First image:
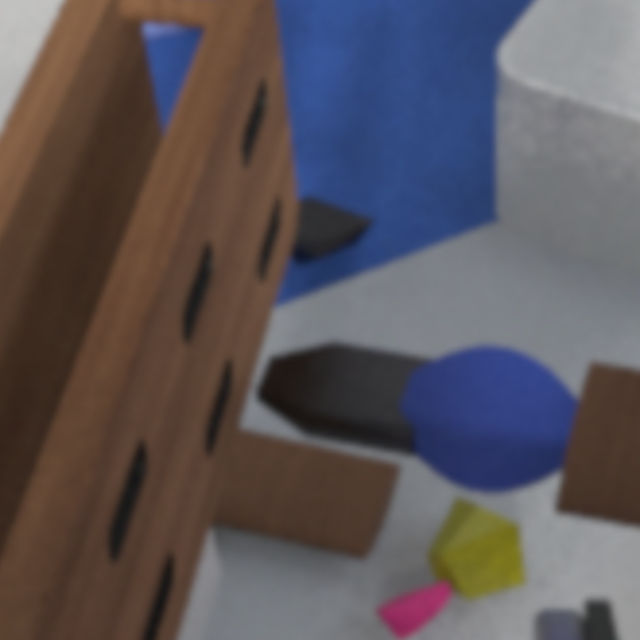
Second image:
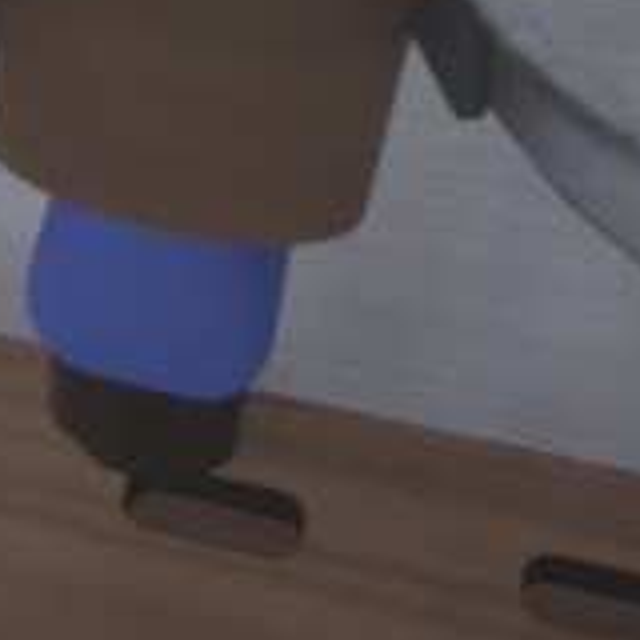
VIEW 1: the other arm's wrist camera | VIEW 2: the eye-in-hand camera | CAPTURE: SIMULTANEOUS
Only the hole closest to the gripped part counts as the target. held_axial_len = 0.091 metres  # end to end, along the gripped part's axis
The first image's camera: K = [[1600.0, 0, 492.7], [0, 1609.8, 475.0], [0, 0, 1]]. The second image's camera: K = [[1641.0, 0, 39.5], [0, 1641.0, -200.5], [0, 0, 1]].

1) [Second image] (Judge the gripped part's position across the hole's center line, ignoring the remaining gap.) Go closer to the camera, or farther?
Closer.

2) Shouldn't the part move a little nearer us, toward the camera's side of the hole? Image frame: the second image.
Yes

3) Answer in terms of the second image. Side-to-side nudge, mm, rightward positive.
7 mm

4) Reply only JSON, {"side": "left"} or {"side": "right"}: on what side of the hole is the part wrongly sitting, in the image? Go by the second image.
{"side": "left"}

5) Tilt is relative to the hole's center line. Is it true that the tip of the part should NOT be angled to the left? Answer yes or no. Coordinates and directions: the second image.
yes

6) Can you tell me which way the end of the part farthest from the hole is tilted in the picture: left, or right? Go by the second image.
Right

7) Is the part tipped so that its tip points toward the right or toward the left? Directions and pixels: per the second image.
Its tip points toward the left.

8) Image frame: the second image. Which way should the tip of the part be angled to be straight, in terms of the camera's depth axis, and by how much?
Toward the camera, 2°
